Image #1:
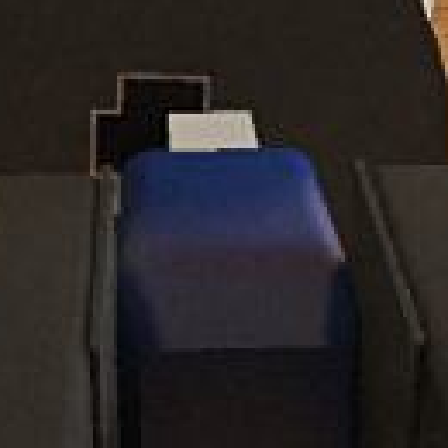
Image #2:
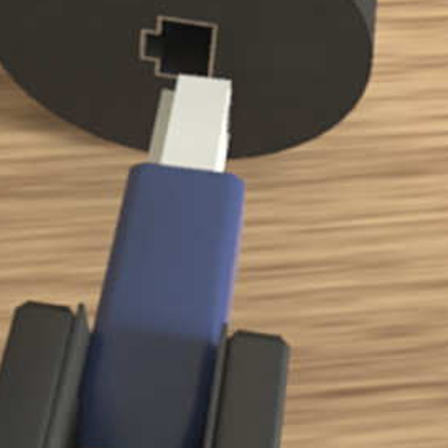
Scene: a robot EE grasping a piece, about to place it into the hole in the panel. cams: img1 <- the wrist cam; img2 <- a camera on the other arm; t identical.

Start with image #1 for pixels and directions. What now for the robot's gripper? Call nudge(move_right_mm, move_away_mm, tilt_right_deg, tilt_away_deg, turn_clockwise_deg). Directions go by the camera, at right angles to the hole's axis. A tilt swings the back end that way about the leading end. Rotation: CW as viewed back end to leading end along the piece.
nudge(-4.0, -0.3, 0, 3, 3)
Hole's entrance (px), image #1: [161, 146]
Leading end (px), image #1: [209, 180]
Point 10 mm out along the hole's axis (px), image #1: [162, 185]
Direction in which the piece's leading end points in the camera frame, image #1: [-0.02, -0.34, 0.94]
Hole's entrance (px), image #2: [185, 50]
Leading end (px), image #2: [204, 105]
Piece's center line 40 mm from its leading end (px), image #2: [152, 387]
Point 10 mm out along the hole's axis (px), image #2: [173, 108]
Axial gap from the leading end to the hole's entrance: 9 mm
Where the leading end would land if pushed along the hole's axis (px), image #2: [213, 54]
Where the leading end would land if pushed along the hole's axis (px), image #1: [206, 146]
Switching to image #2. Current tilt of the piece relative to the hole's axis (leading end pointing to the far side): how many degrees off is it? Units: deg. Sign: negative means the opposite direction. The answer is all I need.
3
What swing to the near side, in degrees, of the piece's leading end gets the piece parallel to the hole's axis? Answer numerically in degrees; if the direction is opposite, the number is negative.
3
